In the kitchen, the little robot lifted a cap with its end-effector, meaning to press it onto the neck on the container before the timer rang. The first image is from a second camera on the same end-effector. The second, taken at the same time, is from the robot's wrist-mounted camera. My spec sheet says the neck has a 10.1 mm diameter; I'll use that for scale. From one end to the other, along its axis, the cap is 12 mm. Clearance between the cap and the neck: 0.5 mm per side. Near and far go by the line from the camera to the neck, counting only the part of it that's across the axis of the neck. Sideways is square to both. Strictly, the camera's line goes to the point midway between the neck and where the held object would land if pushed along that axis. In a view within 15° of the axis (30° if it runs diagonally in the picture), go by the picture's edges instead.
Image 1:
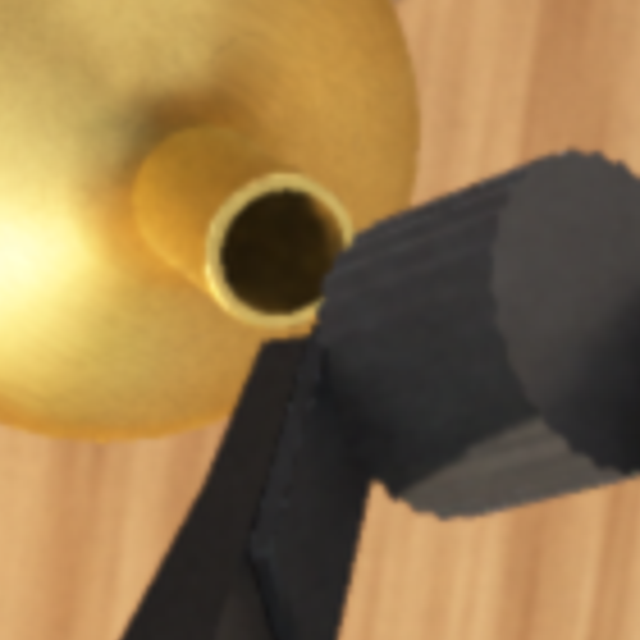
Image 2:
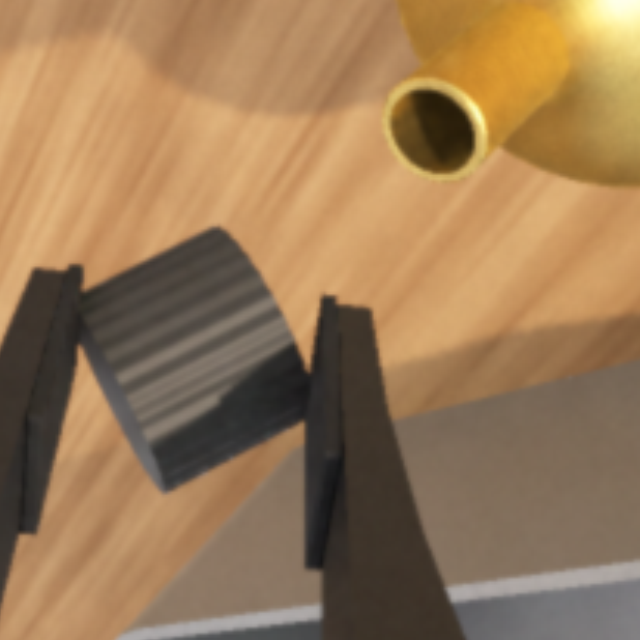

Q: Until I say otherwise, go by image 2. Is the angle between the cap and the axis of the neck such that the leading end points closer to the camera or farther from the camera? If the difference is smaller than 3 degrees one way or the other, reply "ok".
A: closer
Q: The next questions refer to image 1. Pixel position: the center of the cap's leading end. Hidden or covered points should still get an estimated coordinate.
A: [434, 366]
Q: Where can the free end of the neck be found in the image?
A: [282, 252]
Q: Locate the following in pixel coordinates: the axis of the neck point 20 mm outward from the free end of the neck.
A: [394, 330]
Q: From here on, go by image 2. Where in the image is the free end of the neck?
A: [432, 131]
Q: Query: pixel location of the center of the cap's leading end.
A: [262, 321]
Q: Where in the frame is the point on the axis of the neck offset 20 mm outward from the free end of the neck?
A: [316, 237]
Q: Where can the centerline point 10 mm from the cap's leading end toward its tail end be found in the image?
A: [143, 382]
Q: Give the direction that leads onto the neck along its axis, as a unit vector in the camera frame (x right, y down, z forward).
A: [0.57, -0.48, 0.67]
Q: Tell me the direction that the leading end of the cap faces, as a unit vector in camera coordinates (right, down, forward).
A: [0.88, -0.44, 0.16]
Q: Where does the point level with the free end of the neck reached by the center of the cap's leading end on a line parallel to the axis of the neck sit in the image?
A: [443, 149]
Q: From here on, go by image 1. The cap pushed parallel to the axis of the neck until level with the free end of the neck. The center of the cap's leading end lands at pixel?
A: [258, 241]
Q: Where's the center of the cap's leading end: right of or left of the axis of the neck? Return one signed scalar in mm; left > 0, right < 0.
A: +1.6
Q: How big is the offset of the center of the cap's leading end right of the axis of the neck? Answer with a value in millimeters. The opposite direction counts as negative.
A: -1.6
